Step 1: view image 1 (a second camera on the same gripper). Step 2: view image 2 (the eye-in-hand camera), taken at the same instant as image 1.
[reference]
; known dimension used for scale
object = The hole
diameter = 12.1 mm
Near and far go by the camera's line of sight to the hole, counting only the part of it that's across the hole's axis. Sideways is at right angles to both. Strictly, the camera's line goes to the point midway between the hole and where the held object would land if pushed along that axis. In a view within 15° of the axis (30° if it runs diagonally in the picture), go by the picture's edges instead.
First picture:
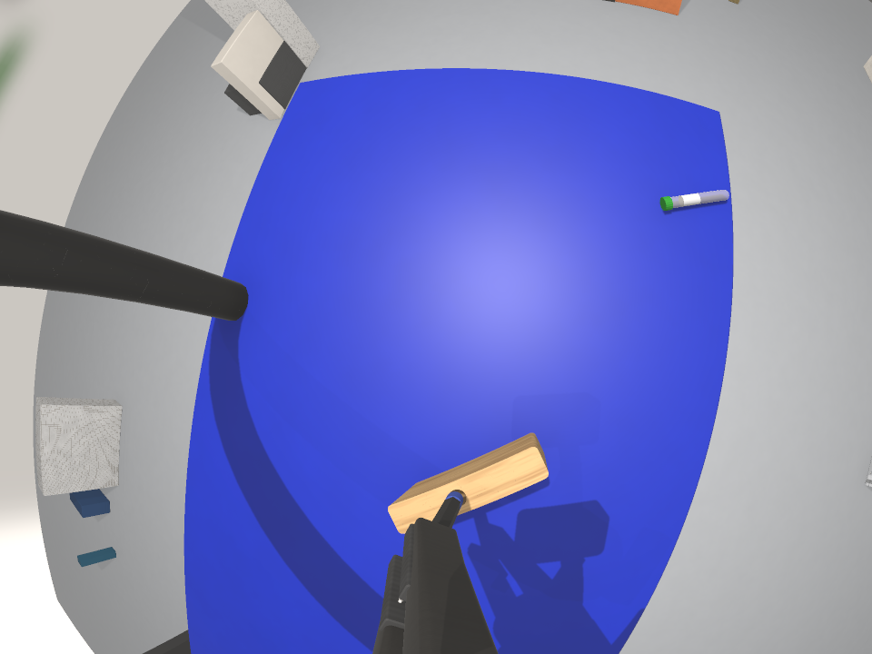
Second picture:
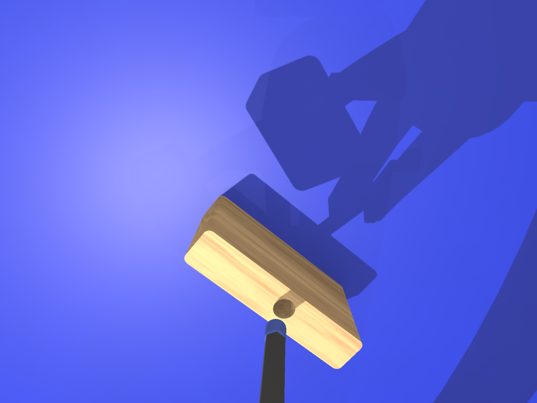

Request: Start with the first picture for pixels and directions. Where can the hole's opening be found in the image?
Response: [457, 498]
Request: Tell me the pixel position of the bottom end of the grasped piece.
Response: [455, 499]
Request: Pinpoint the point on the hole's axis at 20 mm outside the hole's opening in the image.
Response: [451, 508]
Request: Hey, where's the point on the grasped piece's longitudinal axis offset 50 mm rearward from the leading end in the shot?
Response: [440, 527]
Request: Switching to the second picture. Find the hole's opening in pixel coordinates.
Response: [284, 308]
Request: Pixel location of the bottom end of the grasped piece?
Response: [275, 327]
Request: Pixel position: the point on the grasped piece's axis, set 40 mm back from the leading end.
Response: [272, 381]
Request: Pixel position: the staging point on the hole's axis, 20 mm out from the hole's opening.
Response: [285, 331]
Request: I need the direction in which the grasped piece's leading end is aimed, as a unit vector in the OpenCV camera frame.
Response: [0.05, -0.26, 0.96]
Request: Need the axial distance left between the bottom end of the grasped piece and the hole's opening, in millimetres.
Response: 15.8 mm
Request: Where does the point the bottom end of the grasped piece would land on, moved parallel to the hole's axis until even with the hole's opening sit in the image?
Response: [275, 309]
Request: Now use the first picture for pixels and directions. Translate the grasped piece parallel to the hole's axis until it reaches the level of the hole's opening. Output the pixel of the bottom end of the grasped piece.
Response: [459, 491]
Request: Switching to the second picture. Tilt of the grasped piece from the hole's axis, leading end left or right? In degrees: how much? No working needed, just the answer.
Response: Right, 3°
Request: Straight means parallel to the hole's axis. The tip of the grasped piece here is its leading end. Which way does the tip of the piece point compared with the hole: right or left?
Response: Right
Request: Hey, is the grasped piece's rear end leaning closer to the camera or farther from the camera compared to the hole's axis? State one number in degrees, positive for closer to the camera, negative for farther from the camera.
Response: 2
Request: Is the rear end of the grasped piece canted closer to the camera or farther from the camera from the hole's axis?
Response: Closer
